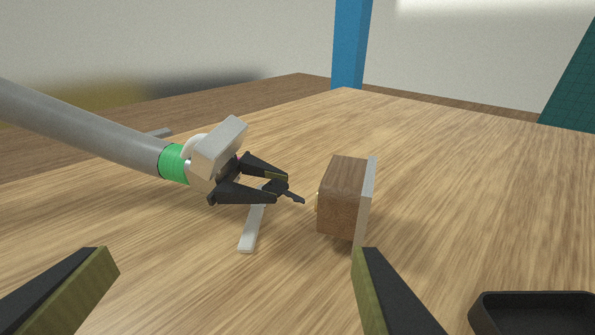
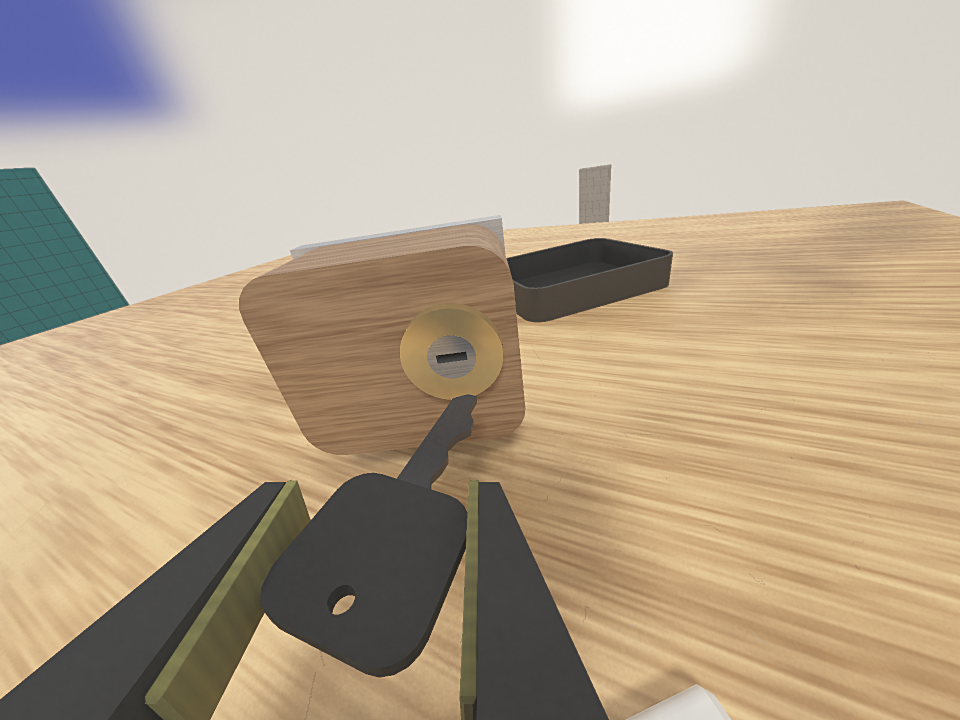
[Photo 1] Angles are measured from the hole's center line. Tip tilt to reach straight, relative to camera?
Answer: 16° away from the camera.
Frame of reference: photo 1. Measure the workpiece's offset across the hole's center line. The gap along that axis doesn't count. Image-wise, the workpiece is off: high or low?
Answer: Low
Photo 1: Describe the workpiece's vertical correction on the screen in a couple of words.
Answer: Move it up
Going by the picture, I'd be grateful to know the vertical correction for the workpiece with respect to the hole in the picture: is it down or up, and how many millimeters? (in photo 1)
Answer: Up, 8.2 mm
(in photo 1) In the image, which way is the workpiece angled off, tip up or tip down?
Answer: Tip down
